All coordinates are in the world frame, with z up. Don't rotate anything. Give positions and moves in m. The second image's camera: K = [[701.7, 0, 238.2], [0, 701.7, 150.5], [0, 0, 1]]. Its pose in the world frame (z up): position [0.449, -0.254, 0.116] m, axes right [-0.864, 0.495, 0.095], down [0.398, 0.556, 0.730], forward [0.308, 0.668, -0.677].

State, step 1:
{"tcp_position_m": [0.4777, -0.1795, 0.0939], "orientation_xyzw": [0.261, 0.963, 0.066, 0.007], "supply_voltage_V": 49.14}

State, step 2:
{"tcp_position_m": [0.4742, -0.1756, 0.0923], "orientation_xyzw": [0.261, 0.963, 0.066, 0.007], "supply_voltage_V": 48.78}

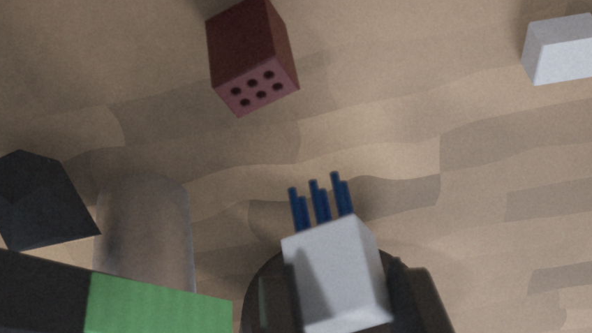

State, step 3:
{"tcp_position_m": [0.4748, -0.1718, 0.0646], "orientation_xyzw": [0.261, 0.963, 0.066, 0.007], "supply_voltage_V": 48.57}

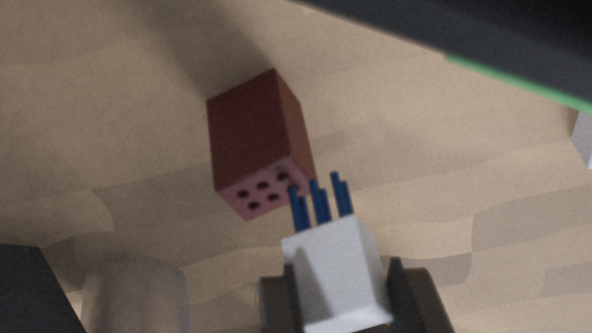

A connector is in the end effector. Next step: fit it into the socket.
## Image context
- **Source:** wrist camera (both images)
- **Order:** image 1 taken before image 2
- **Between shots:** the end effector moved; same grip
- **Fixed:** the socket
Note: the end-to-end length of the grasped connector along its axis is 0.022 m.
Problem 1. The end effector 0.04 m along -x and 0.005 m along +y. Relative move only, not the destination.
[-0.0400, 0.0050, 0.0000]
